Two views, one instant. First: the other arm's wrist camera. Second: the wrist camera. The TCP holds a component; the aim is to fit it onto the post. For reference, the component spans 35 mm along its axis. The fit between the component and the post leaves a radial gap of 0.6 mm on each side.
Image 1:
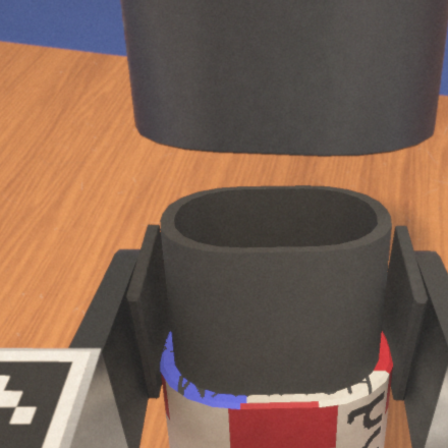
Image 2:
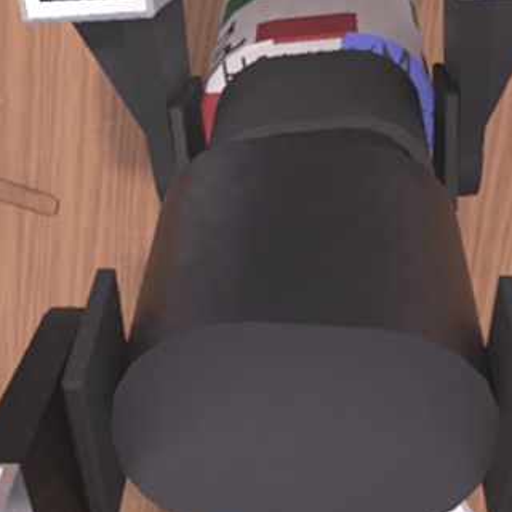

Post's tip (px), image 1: (275, 214)
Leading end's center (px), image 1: (284, 122)
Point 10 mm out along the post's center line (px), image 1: (275, 146)
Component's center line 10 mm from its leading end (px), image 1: (285, 39)
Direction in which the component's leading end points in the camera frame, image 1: [0.00, 0.88, 0.47]
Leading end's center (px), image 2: (308, 243)
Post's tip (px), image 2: (318, 200)
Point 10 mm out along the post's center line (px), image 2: (319, 240)
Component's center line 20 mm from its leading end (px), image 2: (306, 344)
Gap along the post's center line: 14 mm
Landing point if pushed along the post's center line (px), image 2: (309, 188)
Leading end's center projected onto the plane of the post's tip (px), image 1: (284, 220)
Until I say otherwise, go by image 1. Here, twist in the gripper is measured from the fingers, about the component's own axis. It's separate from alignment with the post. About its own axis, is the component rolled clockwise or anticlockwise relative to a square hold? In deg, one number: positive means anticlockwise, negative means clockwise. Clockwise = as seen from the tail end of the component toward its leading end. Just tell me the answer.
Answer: -2.8
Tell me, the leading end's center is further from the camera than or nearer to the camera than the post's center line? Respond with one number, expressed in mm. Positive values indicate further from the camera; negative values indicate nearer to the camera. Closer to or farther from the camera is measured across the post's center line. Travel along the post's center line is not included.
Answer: -2
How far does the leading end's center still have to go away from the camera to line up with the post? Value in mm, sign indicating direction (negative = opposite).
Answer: 2
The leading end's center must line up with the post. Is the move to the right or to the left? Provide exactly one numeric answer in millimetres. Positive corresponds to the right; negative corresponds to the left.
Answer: -1
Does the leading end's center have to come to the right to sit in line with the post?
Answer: No
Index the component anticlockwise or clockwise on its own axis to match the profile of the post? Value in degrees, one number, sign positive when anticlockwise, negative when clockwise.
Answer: 9.6
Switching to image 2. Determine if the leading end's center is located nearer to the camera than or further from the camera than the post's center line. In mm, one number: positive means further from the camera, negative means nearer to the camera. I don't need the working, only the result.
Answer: -2
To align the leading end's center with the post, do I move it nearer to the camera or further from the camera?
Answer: Further
